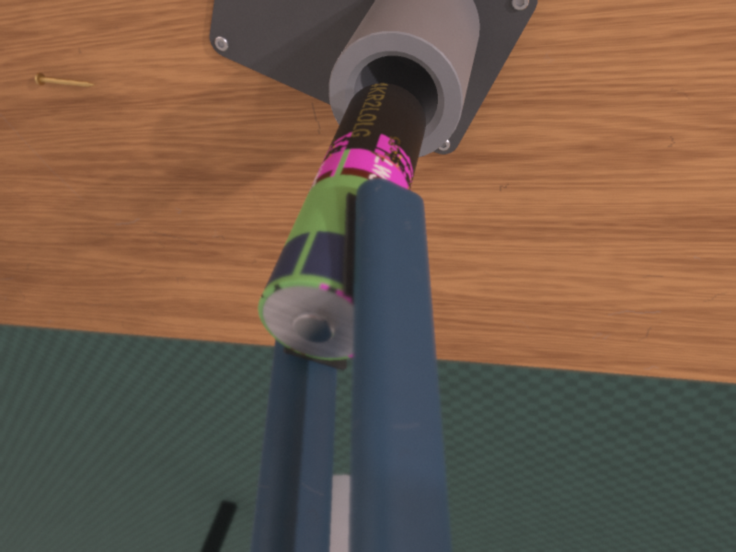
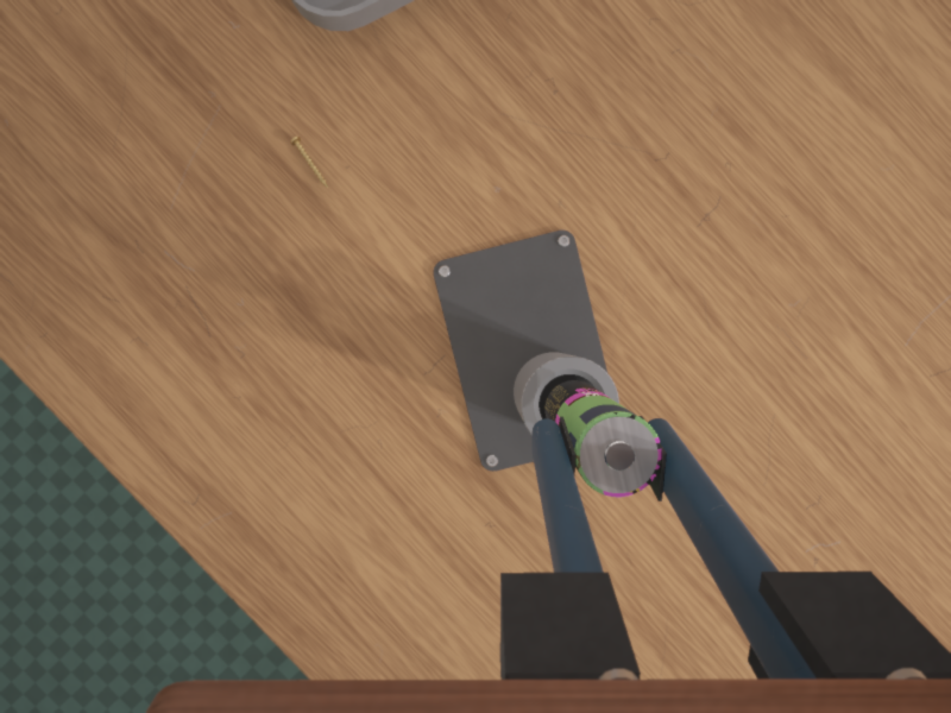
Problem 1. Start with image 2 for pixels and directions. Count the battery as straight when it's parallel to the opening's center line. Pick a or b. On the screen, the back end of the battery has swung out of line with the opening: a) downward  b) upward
a
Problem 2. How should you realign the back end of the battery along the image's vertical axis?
Tilt it up
